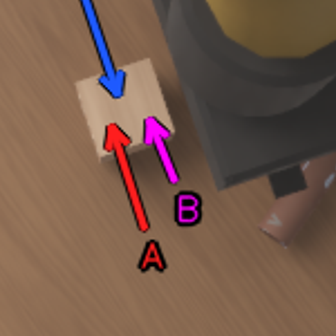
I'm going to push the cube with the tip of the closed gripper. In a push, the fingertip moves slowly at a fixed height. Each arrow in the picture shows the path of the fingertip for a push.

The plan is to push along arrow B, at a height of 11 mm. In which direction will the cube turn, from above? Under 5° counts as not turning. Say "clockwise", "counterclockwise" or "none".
counterclockwise
